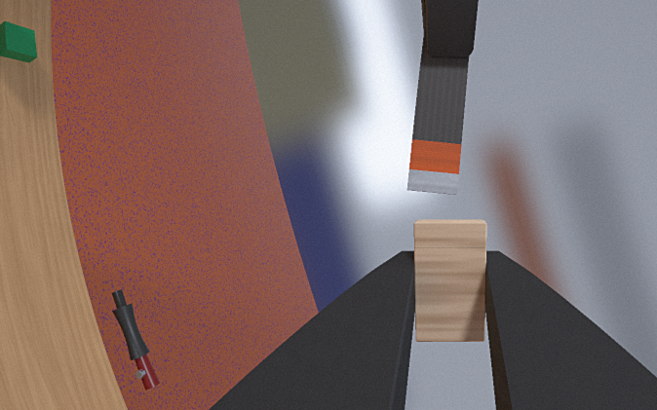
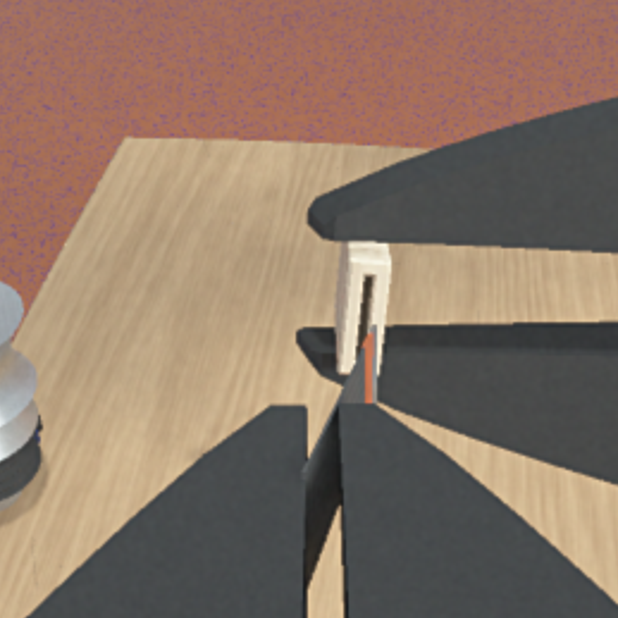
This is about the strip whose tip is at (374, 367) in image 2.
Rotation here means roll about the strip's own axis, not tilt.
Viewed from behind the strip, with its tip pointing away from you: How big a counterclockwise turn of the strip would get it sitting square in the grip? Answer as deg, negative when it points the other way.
0
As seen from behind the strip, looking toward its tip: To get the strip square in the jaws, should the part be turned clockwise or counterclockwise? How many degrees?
0°
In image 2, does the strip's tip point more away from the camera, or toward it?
away
